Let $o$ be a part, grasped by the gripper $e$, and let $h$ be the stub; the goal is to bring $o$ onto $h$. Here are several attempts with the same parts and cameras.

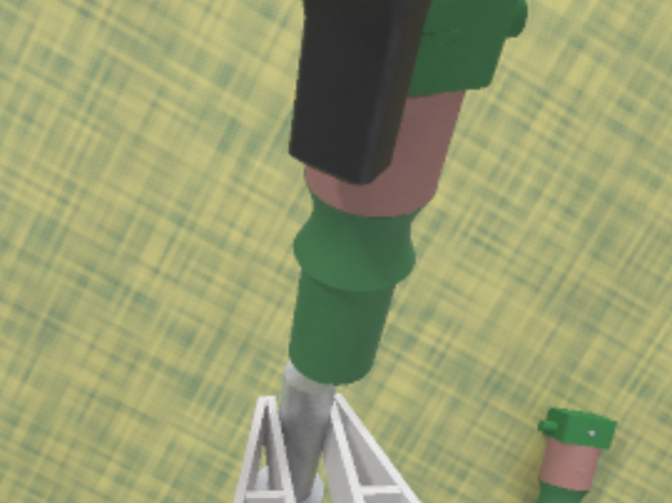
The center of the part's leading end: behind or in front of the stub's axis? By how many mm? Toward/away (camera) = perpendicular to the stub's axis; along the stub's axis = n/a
In front, 4.2 mm
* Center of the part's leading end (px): (330, 354)
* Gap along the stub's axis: 10.3 mm

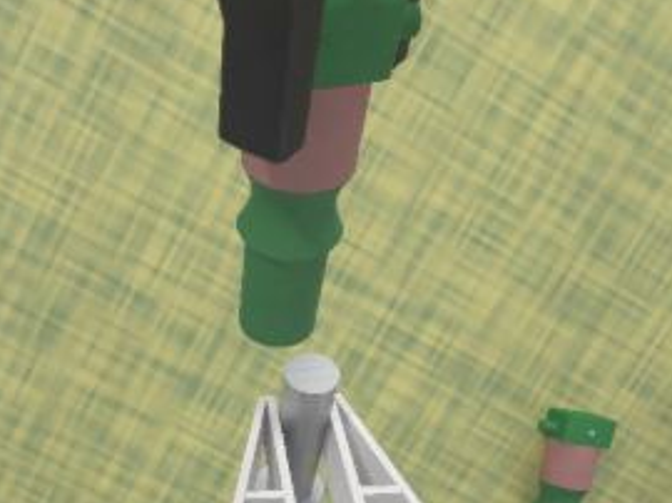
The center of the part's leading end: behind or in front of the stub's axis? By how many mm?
Behind, 10.6 mm
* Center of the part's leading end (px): (276, 321)
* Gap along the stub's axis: 2.1 mm

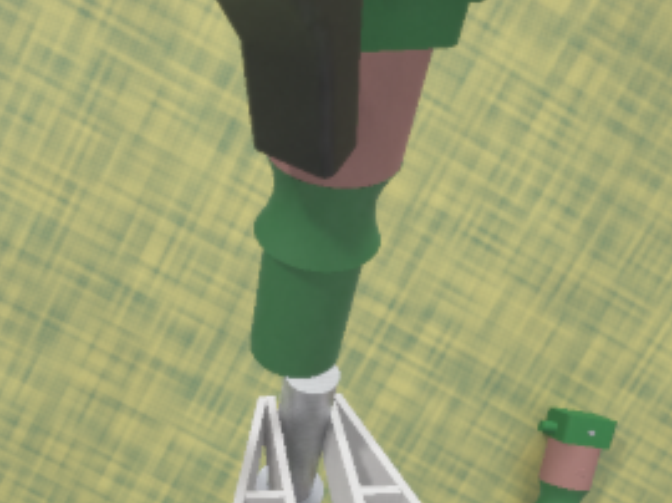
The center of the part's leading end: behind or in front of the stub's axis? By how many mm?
In front, 9.5 mm
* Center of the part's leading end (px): (293, 348)
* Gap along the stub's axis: 15.7 mm

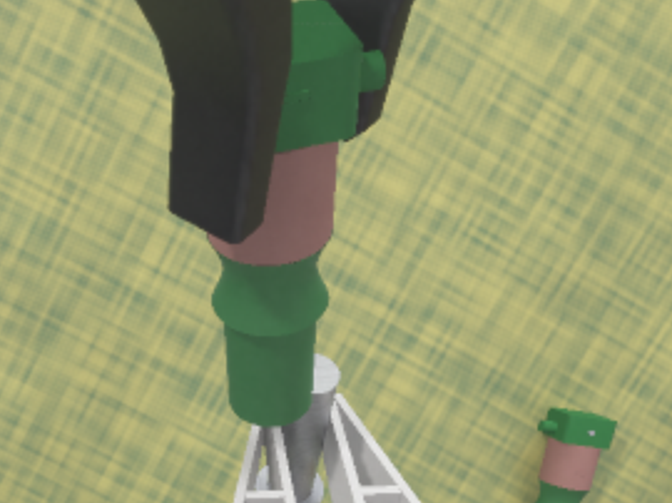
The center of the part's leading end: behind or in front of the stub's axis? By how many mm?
In front, 10.3 mm
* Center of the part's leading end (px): (270, 397)
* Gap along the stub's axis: 2.8 mm

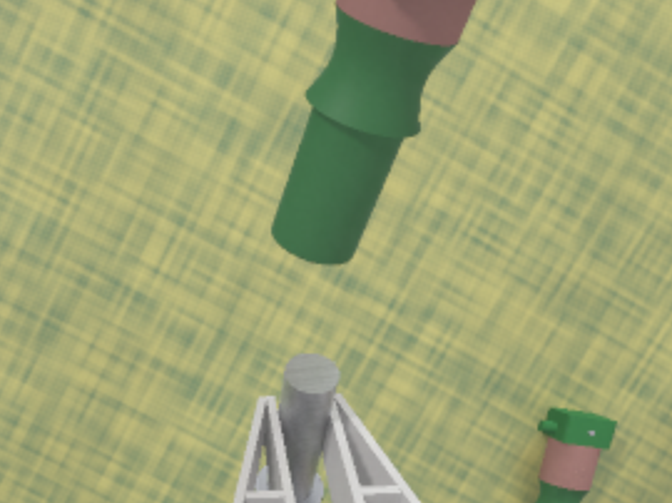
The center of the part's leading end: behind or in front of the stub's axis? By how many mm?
Behind, 8.2 mm
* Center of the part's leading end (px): (311, 242)
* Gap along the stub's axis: 24.5 mm
